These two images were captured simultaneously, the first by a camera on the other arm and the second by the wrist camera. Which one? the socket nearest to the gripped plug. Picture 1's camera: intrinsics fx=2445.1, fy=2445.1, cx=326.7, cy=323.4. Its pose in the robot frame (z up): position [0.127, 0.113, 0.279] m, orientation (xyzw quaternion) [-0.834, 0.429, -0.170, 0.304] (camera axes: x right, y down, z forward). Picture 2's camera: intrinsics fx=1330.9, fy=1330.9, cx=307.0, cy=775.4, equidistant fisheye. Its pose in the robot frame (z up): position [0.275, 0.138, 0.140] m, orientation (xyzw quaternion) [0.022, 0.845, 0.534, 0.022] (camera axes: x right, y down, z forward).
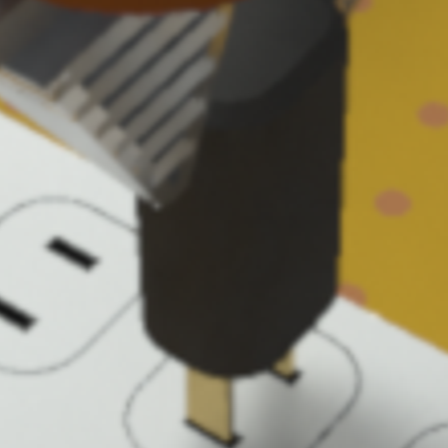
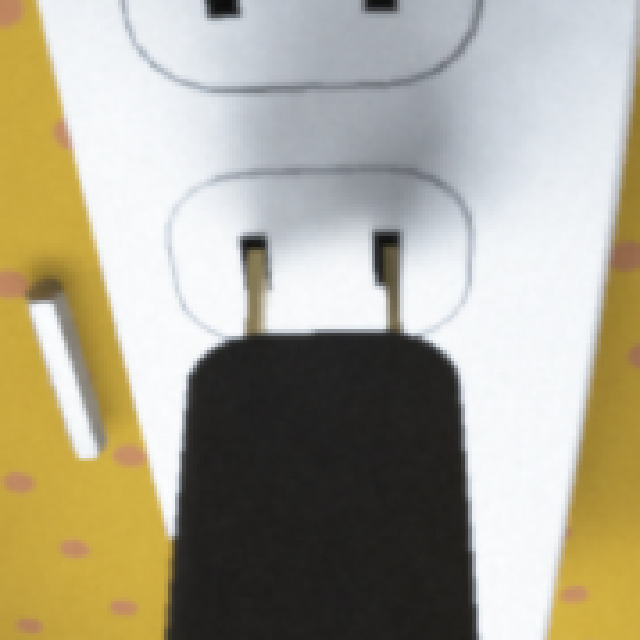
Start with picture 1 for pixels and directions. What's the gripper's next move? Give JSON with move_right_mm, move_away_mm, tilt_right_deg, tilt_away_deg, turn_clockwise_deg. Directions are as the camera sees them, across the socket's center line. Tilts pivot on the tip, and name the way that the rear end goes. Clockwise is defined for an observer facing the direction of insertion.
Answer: {"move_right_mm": 0.3, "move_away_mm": 0.3, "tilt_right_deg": 0, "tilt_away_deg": 0, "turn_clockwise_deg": 0}
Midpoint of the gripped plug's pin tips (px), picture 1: (241, 394)
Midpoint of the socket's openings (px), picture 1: (243, 398)
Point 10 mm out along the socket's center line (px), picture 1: (243, 346)
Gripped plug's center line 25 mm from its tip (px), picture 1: (240, 259)
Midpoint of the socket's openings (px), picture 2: (321, 261)
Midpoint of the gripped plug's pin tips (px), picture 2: (325, 269)
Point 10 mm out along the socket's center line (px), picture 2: (320, 333)
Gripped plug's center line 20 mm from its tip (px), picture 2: (324, 424)
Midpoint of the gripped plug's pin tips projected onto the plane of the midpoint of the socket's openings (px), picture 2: (325, 261)
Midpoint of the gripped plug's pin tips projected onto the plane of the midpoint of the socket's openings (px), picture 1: (241, 399)
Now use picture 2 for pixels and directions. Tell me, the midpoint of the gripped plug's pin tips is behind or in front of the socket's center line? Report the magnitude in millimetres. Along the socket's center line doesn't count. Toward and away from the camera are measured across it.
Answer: 0.0 mm
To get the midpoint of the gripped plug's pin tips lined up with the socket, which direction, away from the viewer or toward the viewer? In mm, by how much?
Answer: 0.0 mm
